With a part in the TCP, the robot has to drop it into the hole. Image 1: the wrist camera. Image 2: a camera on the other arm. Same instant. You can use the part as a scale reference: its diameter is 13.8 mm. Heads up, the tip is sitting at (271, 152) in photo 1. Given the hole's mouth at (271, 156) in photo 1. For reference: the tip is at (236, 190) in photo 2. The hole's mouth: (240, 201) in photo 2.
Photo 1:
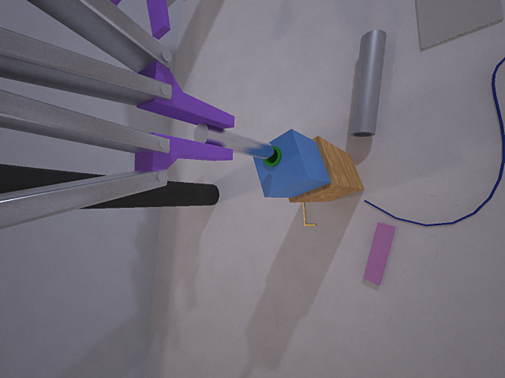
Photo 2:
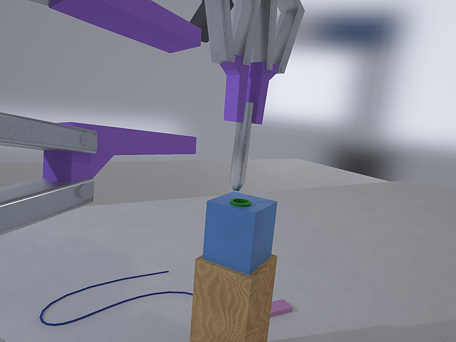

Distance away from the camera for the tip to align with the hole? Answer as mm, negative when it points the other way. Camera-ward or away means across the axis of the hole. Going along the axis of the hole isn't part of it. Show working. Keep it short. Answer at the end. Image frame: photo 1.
Photo 1: tip at (271, 152), hole at (271, 156)
Photo 2: tip at (236, 190), hole at (240, 201)
Let g be the gap along the axis, d the offset away from photo 1's camera, and s the offset downward in photo 1
s ≈ -3.4 mm
In photo 1 it looks 0.9 mm out along the axis: 0.57 g + 0.82 d + 0.01 s = 0.9
In photo 2 it looks 9.2 mm out along the axis: 0.96 g - 0.25 d + 0.11 s = 9.2
Solving: g = 8.7 mm, d = -4.9 mm
Final answer: 4.9
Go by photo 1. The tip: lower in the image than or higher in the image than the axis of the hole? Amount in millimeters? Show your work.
Tip at (271, 152), hole at (271, 156)
Gap along the axis ≈ 8.7 mm
Pushed straight in, it lands at (276, 153)
Its miss has a component of 3.7 px up in the image
Scale that way ≈ 1.1 px/mm
Offset = 3.7 / 1.1 = 3.4 mm
Final answer: 3.4 mm higher
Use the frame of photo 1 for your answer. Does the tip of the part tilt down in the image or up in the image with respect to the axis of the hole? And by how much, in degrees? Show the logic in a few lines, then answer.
Tip at (271, 152)
50 mm back along its center line: (231, 142)
If it were straight, that would be at (231, 139)
The difference has a component of 2.2 px down in the image
At about 1.46 px/mm, that's 2.2 / 1.46 = 1.5 mm
Its rear end leans asin(1.5 / 50) = 2° that way, so its tip points up in the image
Final answer: 2° up
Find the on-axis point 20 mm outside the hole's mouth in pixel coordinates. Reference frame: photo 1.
(258, 152)
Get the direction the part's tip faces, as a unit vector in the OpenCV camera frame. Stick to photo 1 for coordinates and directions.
[0.62, 0.01, 0.78]
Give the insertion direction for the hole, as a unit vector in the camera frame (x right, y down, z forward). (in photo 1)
[0.62, 0.04, 0.78]
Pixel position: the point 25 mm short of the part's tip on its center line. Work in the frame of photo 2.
(239, 162)
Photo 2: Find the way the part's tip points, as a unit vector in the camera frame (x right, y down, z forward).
[-0.11, 0.98, 0.17]
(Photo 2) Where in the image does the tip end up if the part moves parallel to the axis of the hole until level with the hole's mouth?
(235, 199)
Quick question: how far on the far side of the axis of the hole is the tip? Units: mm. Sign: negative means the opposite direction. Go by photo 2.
3.3
